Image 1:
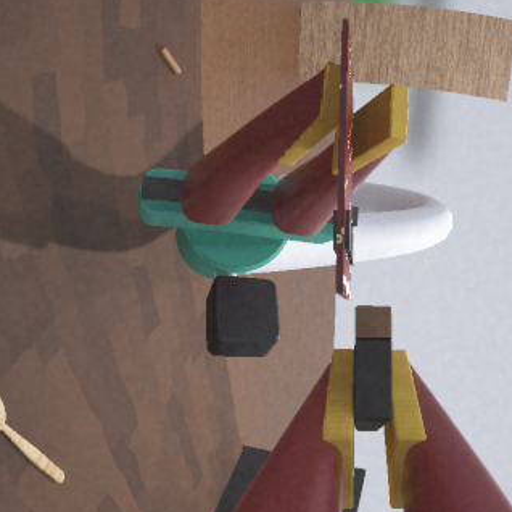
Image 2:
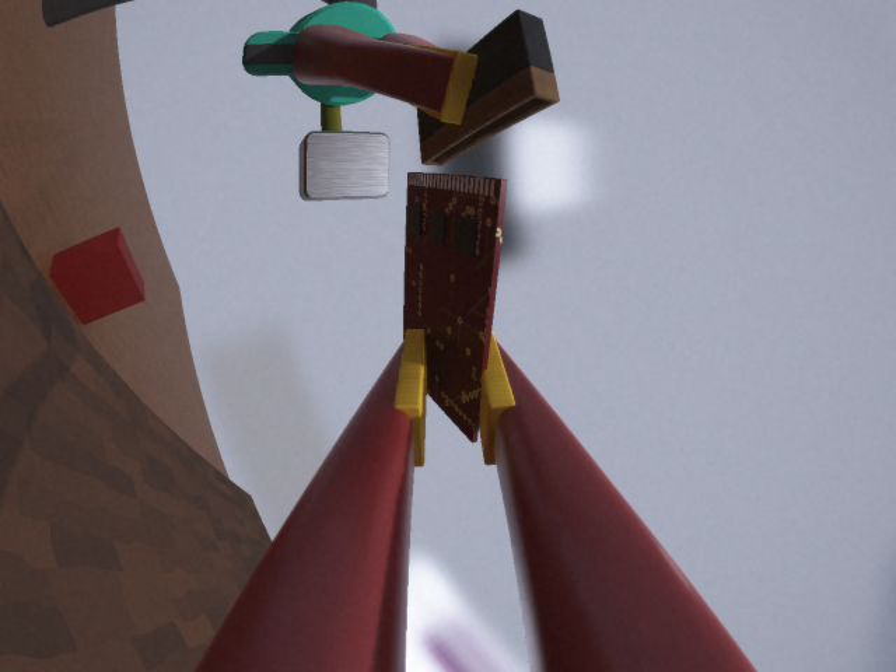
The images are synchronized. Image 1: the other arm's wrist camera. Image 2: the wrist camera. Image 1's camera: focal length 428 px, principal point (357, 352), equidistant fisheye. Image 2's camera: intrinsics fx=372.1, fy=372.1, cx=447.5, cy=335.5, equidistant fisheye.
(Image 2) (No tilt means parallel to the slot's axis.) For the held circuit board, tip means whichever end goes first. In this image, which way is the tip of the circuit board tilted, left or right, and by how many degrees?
Right, 10 degrees
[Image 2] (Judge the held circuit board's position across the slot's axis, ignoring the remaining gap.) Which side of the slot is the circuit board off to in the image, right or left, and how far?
Left, 8.7 mm
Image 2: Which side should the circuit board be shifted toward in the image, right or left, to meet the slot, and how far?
Right, 8.7 mm
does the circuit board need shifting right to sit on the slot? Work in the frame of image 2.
yes
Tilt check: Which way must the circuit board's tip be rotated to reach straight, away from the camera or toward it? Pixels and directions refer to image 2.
The tip must be rotated 15° away from the camera.
